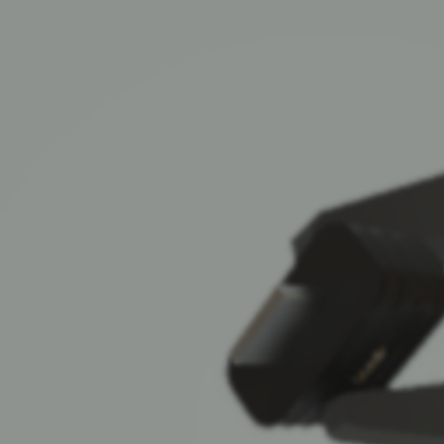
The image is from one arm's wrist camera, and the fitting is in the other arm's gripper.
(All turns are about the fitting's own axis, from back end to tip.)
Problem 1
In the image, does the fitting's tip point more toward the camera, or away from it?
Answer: Toward
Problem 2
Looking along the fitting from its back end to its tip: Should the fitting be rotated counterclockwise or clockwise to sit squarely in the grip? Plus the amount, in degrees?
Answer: 29.8° counterclockwise
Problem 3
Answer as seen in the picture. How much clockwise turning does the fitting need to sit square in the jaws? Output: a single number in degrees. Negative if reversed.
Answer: +29.8
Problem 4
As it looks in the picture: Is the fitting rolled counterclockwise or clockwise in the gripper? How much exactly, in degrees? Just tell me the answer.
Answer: 29.8° counterclockwise
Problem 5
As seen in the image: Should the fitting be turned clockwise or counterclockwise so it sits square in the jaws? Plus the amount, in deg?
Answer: 29.8° clockwise
